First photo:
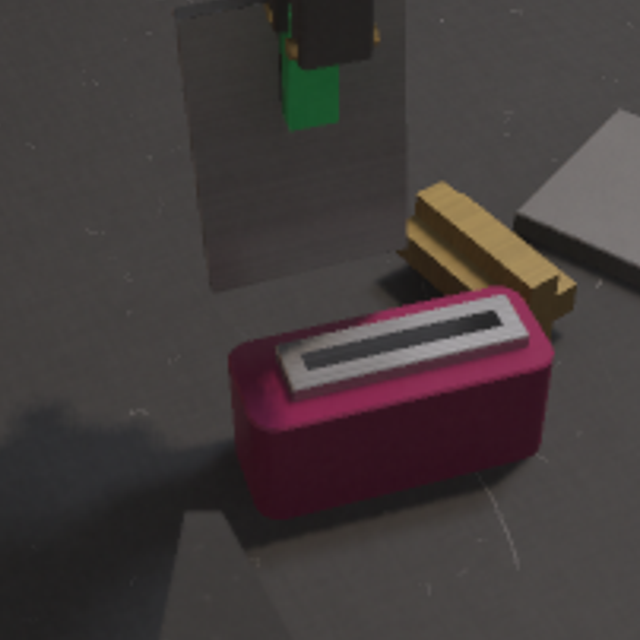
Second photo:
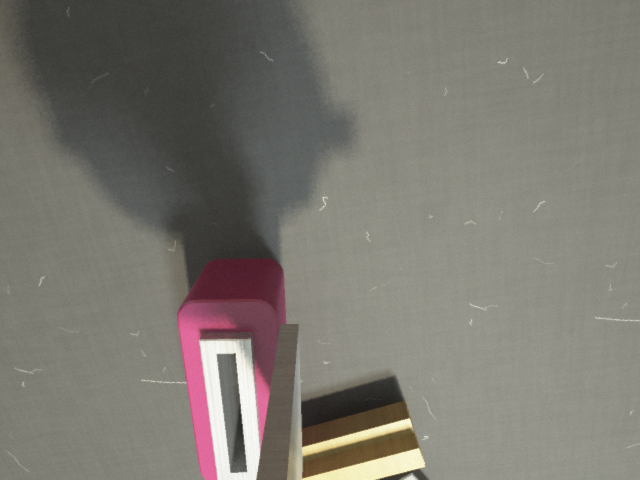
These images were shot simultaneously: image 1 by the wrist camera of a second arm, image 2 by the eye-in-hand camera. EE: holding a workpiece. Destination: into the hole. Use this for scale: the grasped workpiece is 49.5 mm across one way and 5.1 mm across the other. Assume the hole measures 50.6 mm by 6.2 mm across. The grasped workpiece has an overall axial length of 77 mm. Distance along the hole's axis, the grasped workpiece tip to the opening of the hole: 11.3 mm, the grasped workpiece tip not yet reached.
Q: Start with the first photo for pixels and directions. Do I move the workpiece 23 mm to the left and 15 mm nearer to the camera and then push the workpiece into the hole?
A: Not yet. That move goes the wrong way. Shift the workpiece 23 mm to the right and 15 mm nearer to the camera. Then push it straight in.
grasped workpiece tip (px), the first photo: x=308, y=264
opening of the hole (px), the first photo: x=403, y=339
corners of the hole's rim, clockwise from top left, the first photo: x=299, y=353, x=494, y=309, x=503, y=325, x=307, y=370
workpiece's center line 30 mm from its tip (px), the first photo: x=301, y=167
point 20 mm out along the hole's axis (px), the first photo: x=405, y=277
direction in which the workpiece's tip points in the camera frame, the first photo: [0.06, 0.68, 0.73]
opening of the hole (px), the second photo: x=232, y=416
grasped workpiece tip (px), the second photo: x=292, y=397
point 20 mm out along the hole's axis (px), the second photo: x=220, y=467
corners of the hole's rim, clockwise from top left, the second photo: x=216, y=353, x=235, y=353, x=247, y=472, x=230, y=472
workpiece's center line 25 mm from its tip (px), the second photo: x=286, y=467
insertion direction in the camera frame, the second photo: [-0.01, -0.35, 0.94]
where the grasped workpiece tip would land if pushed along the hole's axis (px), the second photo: x=294, y=372
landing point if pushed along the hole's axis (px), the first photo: x=309, y=298

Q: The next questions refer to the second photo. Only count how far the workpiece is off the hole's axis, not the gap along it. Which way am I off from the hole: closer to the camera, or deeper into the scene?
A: Closer to the camera.
